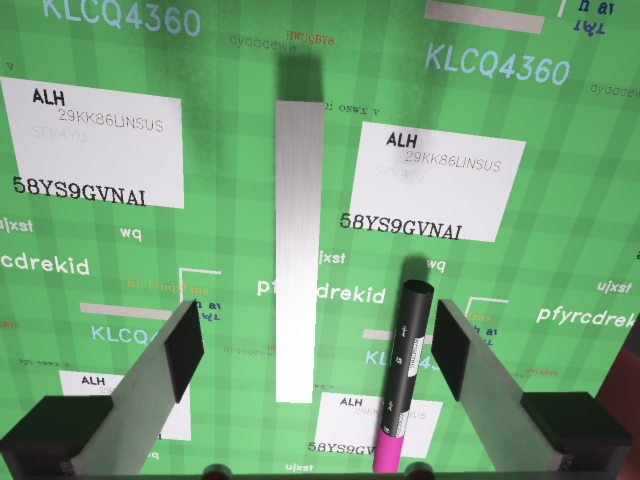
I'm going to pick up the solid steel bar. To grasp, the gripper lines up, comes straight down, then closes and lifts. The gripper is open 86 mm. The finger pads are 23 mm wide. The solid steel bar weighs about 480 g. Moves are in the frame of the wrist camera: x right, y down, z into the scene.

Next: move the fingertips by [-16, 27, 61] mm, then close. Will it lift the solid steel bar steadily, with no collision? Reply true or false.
true

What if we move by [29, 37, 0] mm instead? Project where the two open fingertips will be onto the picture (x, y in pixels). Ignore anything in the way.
[279, 428] and [512, 426]

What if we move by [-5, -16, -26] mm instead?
[150, 296] and [450, 295]

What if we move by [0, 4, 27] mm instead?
[223, 319] and [412, 318]

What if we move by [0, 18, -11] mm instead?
[188, 389] and [446, 388]

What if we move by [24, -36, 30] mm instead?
[277, 232] and [462, 231]

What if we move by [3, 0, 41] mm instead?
[237, 304] and [409, 303]

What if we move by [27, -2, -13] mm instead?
[268, 332] and [530, 331]

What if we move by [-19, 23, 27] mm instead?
[180, 361] and [369, 360]
